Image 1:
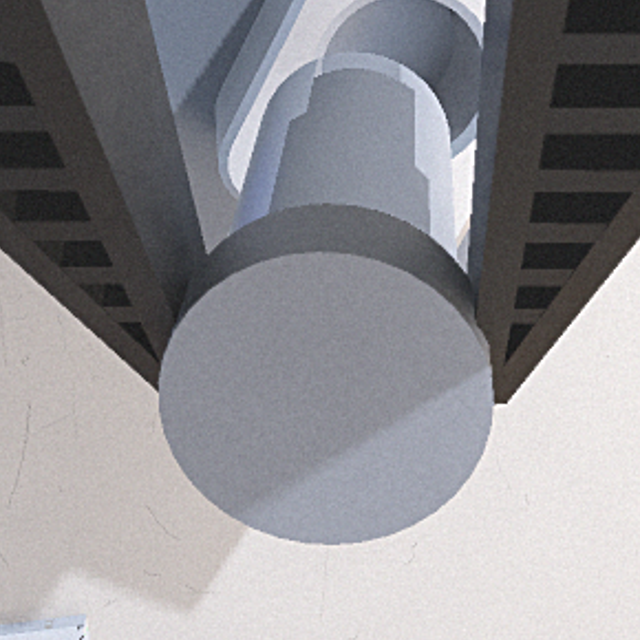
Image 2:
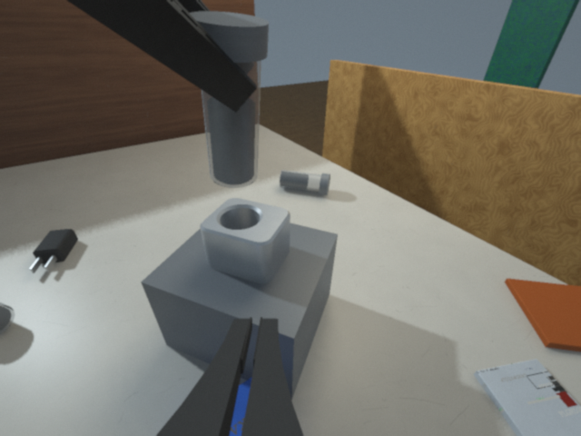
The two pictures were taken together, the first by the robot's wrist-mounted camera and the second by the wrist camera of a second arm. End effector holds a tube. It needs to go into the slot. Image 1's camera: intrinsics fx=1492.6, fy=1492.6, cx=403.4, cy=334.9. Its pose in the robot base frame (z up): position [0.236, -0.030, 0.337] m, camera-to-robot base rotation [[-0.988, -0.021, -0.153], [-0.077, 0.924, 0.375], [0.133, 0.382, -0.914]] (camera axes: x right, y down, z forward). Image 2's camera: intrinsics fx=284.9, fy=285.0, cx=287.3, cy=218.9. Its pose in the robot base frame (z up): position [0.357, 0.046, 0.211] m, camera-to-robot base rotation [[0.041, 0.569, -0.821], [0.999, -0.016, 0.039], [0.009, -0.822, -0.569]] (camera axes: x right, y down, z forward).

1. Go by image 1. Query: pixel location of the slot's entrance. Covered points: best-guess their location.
x=405, y=81

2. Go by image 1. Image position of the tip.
x=354, y=143

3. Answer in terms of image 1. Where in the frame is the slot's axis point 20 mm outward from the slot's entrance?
x=423, y=112

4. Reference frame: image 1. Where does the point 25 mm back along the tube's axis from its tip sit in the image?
x=347, y=212

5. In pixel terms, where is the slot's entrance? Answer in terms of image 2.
x=239, y=216

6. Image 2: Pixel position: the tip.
x=234, y=175

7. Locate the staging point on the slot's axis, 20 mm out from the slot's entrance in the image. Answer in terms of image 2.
x=237, y=189

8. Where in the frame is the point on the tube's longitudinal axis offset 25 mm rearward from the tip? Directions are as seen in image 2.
x=232, y=133

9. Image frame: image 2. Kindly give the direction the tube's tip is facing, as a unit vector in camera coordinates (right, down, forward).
[-0.10, 0.74, 0.67]

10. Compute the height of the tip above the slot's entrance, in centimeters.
3.5

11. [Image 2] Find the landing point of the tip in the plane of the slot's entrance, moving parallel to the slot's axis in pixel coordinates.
x=239, y=226

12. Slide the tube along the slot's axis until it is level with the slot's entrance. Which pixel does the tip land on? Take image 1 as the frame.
x=331, y=84

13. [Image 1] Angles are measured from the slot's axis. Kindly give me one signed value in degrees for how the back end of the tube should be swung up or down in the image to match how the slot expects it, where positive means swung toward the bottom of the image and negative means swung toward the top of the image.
-4°

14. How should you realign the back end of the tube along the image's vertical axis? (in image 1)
Tilt it up

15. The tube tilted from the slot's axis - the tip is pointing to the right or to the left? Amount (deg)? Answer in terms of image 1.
8° right

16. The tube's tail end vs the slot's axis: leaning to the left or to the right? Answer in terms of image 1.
Left
